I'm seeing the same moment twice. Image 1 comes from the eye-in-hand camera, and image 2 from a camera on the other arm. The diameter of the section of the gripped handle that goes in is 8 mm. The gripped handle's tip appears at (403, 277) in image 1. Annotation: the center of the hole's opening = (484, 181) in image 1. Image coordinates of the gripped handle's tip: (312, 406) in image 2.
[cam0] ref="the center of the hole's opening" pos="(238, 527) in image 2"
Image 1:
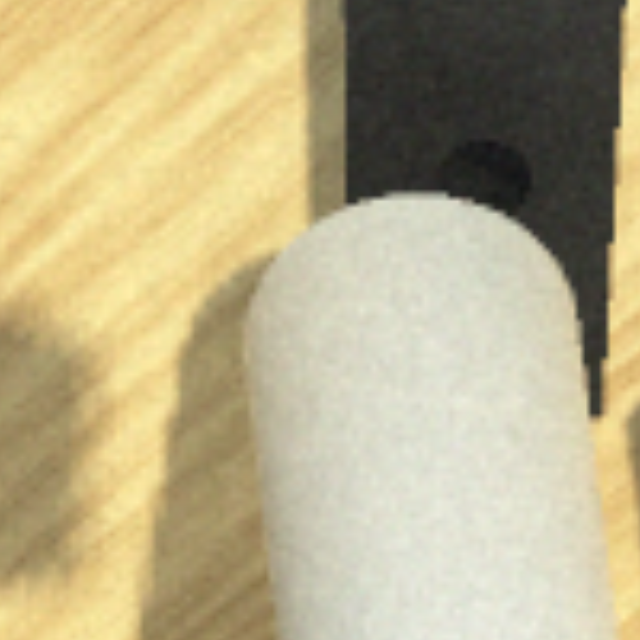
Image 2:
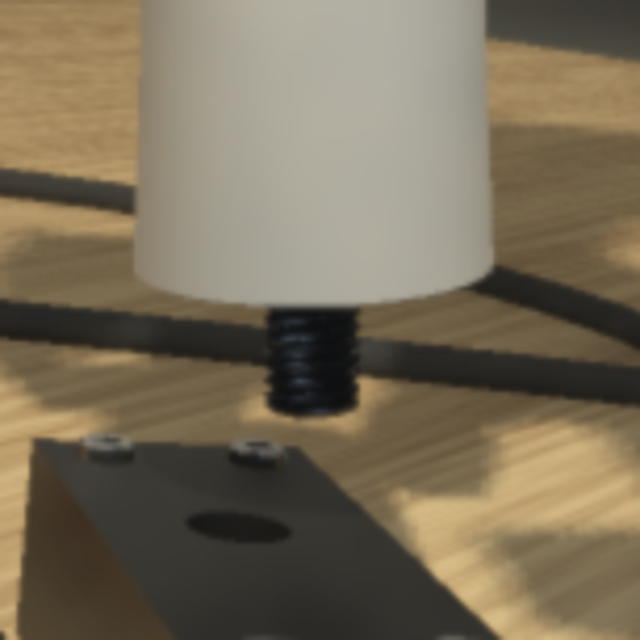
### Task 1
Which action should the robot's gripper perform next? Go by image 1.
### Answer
Tilt the gripped handle's rear end 7° left, pivoting on its leading end. Shift the gripped handle 6 mm right and 6 mm closer to the camera. Then slide it straight in.
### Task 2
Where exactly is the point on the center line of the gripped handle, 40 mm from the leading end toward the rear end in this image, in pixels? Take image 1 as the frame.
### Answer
(434, 533)
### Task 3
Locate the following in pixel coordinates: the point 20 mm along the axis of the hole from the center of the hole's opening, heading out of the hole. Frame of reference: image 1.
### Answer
(474, 288)
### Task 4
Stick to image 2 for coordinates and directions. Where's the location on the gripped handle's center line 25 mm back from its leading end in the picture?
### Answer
(311, 95)
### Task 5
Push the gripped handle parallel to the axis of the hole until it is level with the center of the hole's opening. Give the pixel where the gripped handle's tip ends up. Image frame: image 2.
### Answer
(299, 509)
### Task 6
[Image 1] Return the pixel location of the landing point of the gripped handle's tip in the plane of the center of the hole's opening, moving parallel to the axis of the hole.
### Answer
(409, 231)
